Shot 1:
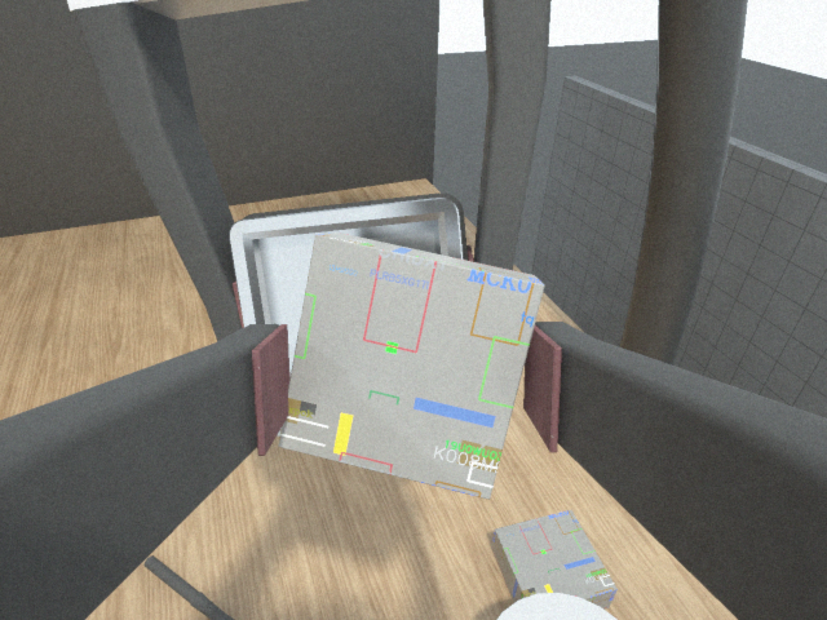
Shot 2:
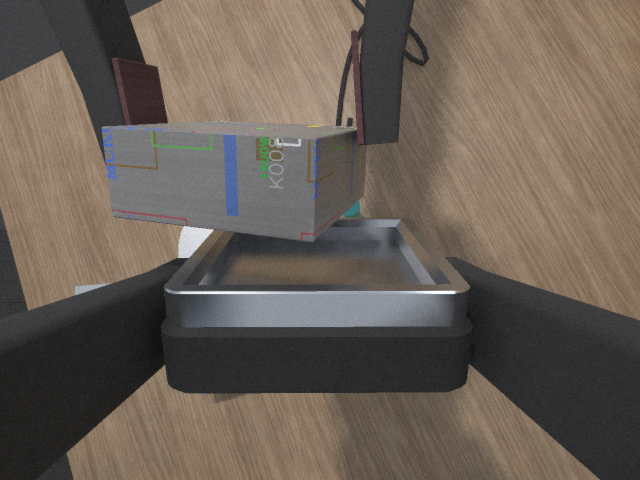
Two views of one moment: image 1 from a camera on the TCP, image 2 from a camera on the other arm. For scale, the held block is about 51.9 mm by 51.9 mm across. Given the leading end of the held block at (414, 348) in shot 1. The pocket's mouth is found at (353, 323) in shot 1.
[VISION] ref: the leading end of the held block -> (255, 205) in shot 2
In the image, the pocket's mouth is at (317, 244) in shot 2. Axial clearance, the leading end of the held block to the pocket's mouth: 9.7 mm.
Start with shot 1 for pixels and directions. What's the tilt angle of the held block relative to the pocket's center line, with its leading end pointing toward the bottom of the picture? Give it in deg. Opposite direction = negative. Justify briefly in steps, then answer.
Leading end at (414, 348)
20 mm back along its center line: (405, 368)
If it were straight, that would be at (407, 370)
The difference has a component of 1.4 px toward the top of the picture
At about 4.16 px/mm, that's 1.4 / 4.16 = 0.3 mm
Its tail end leans asin(0.3 / 20) = 1° that way, so its leading end points toward the bottom of the picture
Answer: 1

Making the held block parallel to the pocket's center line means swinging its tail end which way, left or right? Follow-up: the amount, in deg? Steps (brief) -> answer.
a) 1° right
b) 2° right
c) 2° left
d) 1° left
Leading end at (414, 348)
20 mm back along its center line: (405, 368)
If it were straight, that would be at (407, 370)
The difference has a component of 2.7 px left
At about 4.31 px/mm, that's 2.7 / 4.31 = 0.6 mm
Its tail end leans asin(0.6 / 20) = 2° that way, so its leading end points right
Answer: b

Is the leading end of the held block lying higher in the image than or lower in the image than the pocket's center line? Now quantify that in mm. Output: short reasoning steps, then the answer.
Leading end at (414, 348), pocket at (353, 323)
Gap along the axis ≈ 9.7 mm
Pushed straight in, it lands at (416, 340)
Its miss has a component of 15.4 px toward the bottom of the picture
Scale that way ≈ 3.42 px/mm
Offset = 15.4 / 3.42 = 4.5 mm
Answer: 4.5 mm lower

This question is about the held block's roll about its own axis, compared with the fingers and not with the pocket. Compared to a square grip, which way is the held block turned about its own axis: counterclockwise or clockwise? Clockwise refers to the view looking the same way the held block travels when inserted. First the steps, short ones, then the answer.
Across its leading end, its midline runs from (321, 327) to (510, 370)
Square in the fingers, that would run from (319, 346) to (512, 350)
So it's rolled about 12° clockwise
Answer: Clockwise

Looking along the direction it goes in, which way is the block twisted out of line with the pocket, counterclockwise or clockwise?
It's twisted 18° clockwise out of line.

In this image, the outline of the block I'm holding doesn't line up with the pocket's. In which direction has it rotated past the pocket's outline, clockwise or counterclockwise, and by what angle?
Clockwise, 18°.

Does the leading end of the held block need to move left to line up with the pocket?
Yes

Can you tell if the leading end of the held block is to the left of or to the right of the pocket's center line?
Right

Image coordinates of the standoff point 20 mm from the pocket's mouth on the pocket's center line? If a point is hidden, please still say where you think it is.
(339, 340)

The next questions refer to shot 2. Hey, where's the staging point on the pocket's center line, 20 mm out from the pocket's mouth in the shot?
(317, 171)

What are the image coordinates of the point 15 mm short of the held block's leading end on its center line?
(254, 151)

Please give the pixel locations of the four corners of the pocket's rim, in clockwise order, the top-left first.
(237, 221), (396, 221), (439, 280), (194, 281)

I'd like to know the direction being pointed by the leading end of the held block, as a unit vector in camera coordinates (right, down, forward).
[-0.03, 0.95, 0.31]

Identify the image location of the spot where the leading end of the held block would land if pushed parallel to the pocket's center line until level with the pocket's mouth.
(256, 238)

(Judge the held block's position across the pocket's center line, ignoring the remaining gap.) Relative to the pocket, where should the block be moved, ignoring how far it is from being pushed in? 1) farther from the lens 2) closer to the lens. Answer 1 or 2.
2
